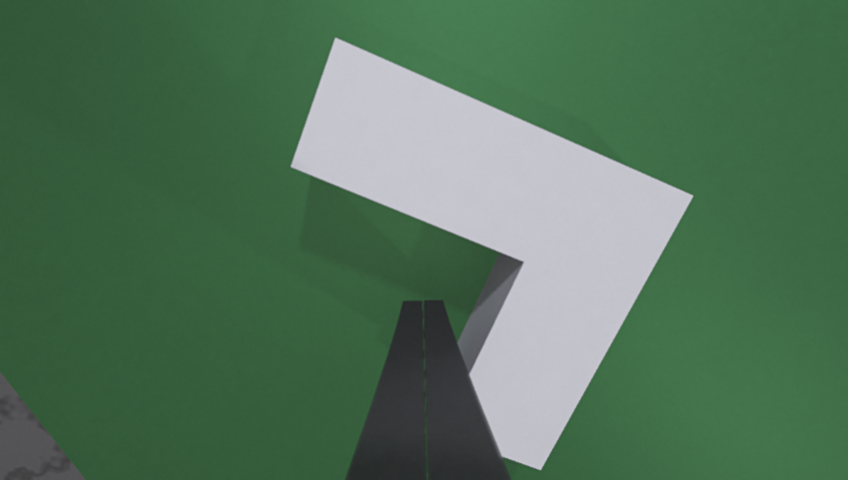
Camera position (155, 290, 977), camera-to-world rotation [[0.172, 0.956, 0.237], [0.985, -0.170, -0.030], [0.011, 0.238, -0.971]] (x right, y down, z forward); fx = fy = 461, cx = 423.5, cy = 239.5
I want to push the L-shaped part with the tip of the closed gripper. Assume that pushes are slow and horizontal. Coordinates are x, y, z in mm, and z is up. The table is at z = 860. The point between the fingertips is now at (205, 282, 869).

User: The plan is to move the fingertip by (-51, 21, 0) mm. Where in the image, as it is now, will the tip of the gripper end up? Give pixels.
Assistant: (475, 110)

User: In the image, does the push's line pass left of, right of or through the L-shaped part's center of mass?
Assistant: Left of it

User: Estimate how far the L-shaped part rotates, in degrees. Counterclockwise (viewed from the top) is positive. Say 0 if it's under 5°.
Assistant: -30
